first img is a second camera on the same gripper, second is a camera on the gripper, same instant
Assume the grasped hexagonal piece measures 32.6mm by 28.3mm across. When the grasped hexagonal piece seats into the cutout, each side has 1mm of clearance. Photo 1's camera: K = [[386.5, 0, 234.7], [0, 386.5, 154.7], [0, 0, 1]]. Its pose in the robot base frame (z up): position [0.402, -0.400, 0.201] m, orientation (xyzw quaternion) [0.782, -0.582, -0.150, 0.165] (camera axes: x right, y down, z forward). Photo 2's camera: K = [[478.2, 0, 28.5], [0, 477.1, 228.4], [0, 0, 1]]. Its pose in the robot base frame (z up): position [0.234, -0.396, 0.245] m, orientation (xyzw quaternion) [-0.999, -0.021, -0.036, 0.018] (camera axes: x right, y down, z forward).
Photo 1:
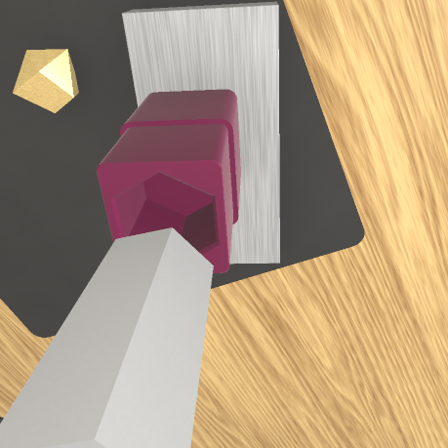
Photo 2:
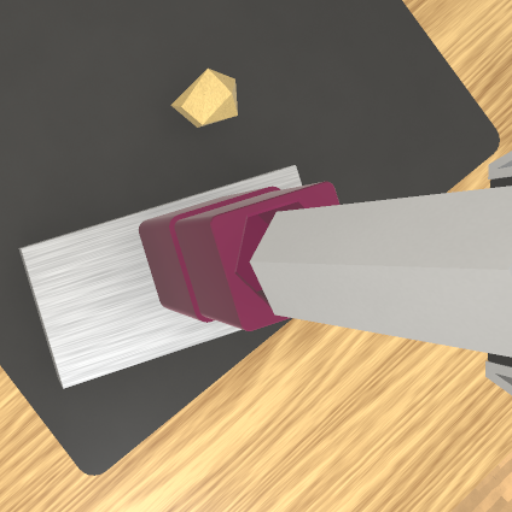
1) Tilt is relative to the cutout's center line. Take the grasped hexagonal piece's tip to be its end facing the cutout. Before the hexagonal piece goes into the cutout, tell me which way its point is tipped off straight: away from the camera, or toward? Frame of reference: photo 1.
Away
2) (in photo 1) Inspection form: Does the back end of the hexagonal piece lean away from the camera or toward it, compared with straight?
The back end leans 9° toward the camera.
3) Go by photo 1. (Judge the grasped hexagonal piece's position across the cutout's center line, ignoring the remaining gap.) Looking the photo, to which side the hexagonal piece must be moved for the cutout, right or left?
Left
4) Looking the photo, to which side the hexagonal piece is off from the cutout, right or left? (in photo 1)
Right
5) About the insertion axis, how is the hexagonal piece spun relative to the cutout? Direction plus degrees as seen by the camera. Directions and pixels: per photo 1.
CW 20°
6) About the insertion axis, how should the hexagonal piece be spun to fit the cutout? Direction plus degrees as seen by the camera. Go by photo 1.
CCW 20°
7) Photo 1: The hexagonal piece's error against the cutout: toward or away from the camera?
Away
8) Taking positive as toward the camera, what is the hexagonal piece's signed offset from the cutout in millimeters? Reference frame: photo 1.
-6.8 mm
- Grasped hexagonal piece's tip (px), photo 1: (158, 276)
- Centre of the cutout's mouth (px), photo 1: (166, 222)
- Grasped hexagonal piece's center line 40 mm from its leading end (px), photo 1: (114, 402)
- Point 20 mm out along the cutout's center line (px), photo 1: (151, 266)
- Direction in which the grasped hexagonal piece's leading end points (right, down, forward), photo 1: [0.02, -0.29, 0.96]
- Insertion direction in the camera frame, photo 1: [0.04, -0.43, 0.90]
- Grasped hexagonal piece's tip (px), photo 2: (300, 264)
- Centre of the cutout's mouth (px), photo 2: (289, 255)
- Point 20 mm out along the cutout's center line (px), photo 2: (334, 257)
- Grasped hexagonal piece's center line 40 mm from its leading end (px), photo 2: (458, 269)
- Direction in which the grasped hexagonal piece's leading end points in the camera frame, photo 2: [-0.22, 0.05, 0.97]
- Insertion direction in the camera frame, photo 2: [-0.07, 0.03, 1.00]
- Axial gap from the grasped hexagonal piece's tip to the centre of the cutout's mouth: 0.0160 m
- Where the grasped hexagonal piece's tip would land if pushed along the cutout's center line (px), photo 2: (267, 262)
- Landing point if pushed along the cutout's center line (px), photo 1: (169, 241)
